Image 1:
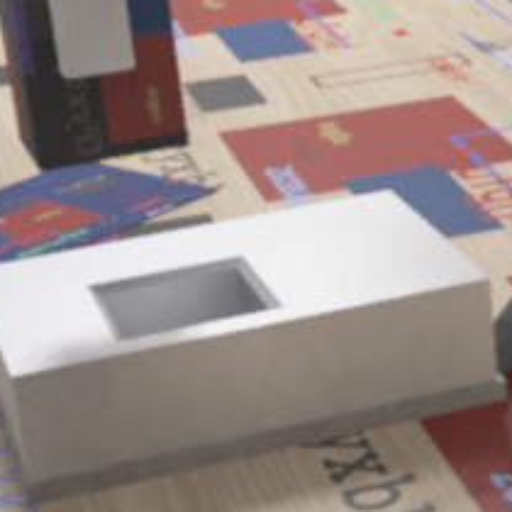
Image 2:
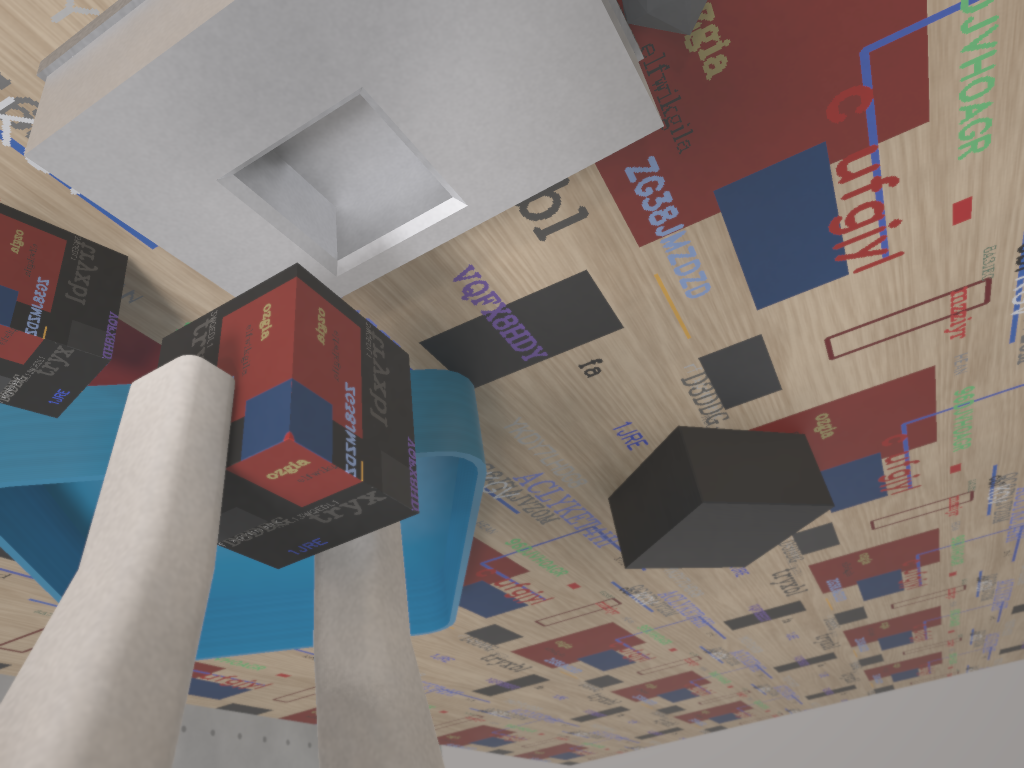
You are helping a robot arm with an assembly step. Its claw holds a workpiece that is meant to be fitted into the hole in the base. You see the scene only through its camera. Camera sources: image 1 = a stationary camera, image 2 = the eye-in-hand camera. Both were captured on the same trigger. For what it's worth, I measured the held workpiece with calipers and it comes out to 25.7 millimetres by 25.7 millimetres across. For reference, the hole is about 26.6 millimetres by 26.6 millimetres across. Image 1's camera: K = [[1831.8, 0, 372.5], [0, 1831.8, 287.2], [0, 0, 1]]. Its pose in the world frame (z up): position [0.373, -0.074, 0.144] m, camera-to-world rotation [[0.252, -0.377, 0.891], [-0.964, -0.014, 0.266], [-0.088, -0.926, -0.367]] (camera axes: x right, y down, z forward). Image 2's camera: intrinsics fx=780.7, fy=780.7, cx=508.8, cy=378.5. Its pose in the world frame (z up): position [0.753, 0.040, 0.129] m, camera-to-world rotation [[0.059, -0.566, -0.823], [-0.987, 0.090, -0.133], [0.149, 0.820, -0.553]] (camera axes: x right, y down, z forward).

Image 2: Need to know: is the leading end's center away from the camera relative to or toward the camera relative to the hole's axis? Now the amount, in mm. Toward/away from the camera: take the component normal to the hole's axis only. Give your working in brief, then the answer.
Image 2: leading end at (291, 346), hole at (347, 193)
Image 1: leading end at (102, 142), hole at (182, 296)
Let g be the gap along the axis, d the offset away from image 2's camera, and s the offset to the right in image 2
s ≈ -9.5 mm
In image 2 it looks 22.7 mm out along the axis: 0.67 g + 0.74 d + 0.04 s = 22.7
In image 1 it looks 28.4 mm out along the axis: 0.93 g - 0.31 d - 0.18 s = 28.4
Solving: g = 30.0 mm, d = 4.0 mm
Answer: Away, 4.0 mm
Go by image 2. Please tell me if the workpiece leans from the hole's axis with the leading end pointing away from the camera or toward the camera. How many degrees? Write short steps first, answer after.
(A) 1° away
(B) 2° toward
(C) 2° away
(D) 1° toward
Leading end at (291, 346)
20 mm back along its center line: (285, 458)
If it were straight, that would be at (290, 460)
The difference has a component of 2.5 px toward the camera
At about 3.55 px/mm, that's 2.5 / 3.55 = 0.7 mm
Its rear end leans asin(0.7 / 20) = 2° that way, so its leading end points away from the camera
Answer: C
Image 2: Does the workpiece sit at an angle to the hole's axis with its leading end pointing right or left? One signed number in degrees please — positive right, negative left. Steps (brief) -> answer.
Leading end at (291, 346)
20 mm back along its center line: (285, 458)
If it were straight, that would be at (290, 460)
The difference has a component of 4.4 px left
At about 7.5 px/mm, that's 4.4 / 7.5 = 0.6 mm
Its rear end leans asin(0.6 / 20) = 2° that way, so its leading end points right
Answer: 2
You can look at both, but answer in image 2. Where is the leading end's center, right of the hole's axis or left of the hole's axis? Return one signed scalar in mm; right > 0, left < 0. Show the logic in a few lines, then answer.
Leading end at (291, 346), hole at (347, 193)
Gap along the axis ≈ 30.0 mm
Pushed straight in, it lands at (292, 209)
Its miss has a component of 56.3 px left
Scale that way ≈ 5.93 px/mm
Offset = 56.3 / 5.93 = 9.5 mm
Answer: -9.5
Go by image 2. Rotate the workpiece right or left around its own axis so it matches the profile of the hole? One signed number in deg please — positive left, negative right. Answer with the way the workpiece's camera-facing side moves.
0
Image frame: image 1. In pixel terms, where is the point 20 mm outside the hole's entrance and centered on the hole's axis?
(168, 191)
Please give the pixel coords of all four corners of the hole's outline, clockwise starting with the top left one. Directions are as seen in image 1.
(97, 286), (235, 259), (273, 306), (124, 336)
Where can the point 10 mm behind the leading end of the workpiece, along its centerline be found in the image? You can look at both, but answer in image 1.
(93, 87)
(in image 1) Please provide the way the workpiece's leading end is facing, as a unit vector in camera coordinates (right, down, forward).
[0.10, 0.94, 0.33]
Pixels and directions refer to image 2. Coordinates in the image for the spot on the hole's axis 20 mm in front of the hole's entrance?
(352, 280)
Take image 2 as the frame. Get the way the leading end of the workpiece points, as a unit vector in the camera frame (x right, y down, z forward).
[-0.13, -0.80, 0.59]
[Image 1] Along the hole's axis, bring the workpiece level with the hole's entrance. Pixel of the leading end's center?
(125, 301)
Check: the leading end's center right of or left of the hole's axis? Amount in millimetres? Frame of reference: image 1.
Left, 10.2 mm
